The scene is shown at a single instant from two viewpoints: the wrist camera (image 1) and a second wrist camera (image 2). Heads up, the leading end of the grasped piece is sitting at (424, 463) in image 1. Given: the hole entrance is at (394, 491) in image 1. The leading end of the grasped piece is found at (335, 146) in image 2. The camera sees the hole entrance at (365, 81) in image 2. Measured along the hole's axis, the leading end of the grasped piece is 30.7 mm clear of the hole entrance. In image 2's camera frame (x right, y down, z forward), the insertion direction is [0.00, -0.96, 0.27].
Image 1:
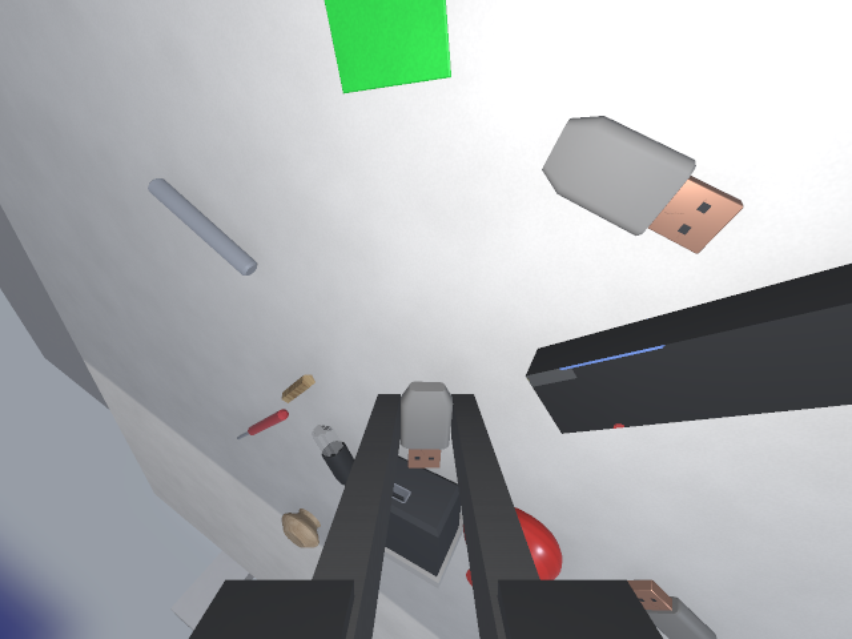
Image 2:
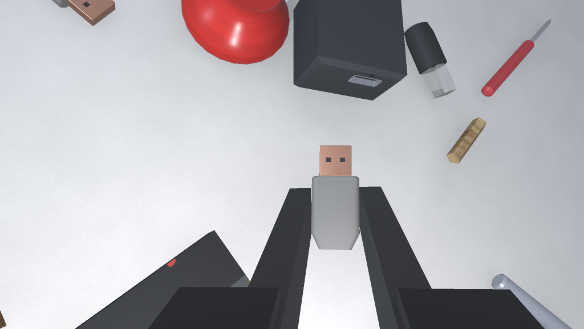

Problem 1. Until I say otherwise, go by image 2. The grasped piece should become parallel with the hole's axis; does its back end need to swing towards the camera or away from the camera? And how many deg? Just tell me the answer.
4° towards
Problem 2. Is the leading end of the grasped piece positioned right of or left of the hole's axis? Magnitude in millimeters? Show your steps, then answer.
Tip at (335, 146), hole at (365, 81)
Gap along the axis ≈ 30.7 mm
Pushed straight in, it lands at (333, 74)
Its miss has a component of 31.2 px left
Scale that way ≈ 2.45 px/mm
Offset = 31.2 / 2.45 = 12.7 mm
So: 12.7 mm left
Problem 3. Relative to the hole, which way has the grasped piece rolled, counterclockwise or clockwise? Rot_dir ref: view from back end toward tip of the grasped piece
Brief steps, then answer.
Across its tip, its midline runs from (320, 146) to (351, 146)
Matched to the hole, that would run from (321, 144) to (349, 148)
So it's rolled about 28° counterclockwise
So: Counterclockwise
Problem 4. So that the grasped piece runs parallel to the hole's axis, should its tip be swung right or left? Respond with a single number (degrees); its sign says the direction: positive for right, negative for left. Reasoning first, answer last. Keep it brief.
Tip at (335, 146)
30 mm back along its center line: (335, 225)
If it were straight, that would be at (337, 224)
The difference has a component of 2.9 px left
At about 2.73 px/mm, that's 2.9 / 2.73 = 1.1 mm
Its back end leans asin(1.1 / 30) = 2° that way, so its tip points right
So: -2
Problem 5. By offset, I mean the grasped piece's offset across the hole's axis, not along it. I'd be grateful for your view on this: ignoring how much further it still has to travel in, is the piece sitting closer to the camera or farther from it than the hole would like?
closer
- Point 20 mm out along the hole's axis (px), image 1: (392, 464)
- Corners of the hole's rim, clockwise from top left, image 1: (386, 480), (410, 492), (404, 502), (379, 489)
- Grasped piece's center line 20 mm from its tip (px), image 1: (425, 426)
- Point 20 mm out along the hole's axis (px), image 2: (367, 125)
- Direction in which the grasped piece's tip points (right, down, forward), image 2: [0.03, -0.98, 0.20]
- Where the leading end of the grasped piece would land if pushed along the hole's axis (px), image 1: (424, 505)
